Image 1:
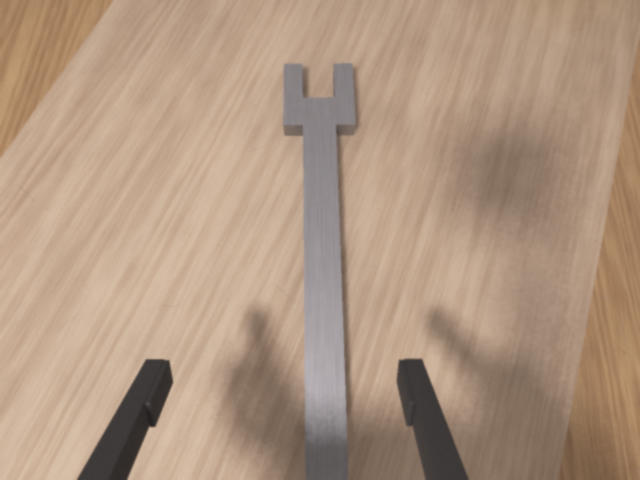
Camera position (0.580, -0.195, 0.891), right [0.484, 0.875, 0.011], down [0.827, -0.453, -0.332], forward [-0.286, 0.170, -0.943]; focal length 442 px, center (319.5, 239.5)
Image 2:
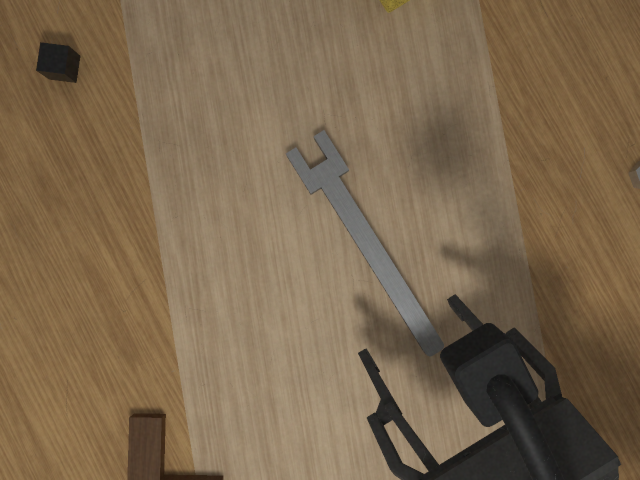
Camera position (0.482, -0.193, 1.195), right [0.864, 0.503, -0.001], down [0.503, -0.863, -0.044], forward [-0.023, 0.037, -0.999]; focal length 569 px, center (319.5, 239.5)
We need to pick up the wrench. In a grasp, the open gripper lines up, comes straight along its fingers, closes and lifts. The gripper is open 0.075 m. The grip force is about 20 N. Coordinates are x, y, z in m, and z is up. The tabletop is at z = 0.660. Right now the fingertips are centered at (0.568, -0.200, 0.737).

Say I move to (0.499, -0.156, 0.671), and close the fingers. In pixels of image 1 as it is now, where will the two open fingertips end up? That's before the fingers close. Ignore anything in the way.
(236, 218) and (376, 219)

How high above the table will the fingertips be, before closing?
0.011 m

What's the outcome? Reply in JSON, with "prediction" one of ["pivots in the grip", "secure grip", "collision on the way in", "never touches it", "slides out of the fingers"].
{"prediction": "secure grip"}

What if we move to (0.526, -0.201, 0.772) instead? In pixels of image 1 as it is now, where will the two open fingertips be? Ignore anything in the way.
(76, 232) and (339, 233)

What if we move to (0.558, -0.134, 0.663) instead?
(326, 296) and (470, 296)

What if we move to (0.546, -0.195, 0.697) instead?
(193, 322) and (365, 322)

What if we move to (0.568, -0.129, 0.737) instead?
(356, 271) and (563, 271)

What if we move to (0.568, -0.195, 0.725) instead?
(195, 365) and (403, 365)
